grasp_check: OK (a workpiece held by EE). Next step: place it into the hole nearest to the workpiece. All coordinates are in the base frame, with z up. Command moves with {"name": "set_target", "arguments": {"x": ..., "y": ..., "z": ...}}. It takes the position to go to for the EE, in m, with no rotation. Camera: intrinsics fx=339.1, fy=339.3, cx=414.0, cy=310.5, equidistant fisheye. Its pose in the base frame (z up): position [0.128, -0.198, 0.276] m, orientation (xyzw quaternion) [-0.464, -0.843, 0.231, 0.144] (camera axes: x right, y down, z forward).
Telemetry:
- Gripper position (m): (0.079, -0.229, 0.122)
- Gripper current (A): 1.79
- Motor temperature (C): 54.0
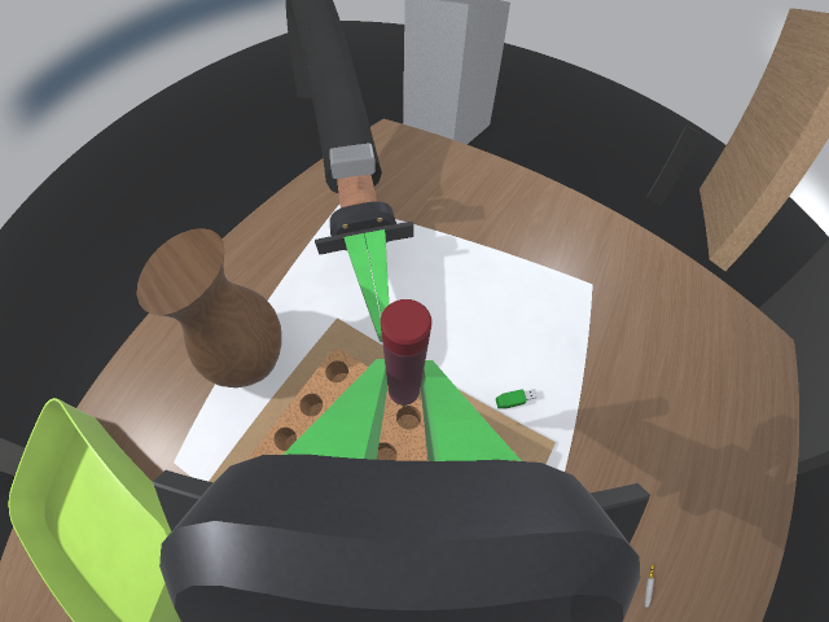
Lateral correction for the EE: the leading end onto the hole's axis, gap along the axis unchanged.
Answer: {"name": "set_target", "arguments": {"x": 0.076, "y": -0.227, "z": 0.122}}

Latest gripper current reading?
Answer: 1.79 A
